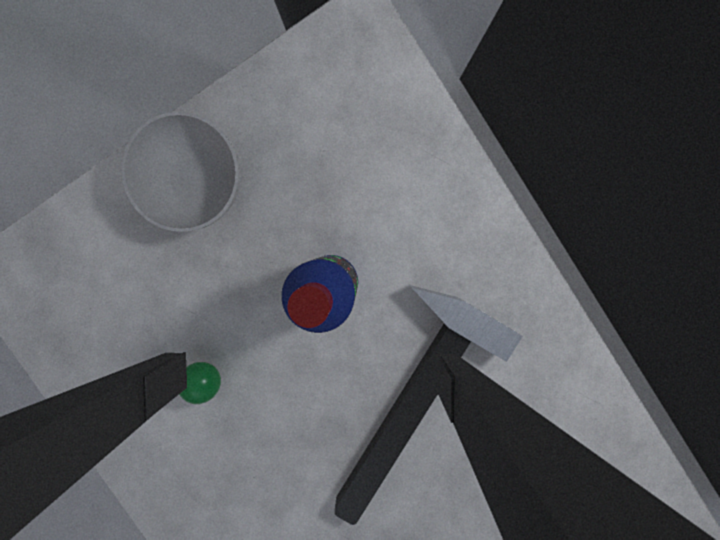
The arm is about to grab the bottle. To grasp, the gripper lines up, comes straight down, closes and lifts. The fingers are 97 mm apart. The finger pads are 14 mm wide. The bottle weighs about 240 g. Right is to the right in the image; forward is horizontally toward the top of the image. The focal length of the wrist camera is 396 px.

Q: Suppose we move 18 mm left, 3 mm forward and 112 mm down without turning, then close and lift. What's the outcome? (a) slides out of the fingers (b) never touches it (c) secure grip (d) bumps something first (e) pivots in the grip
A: c
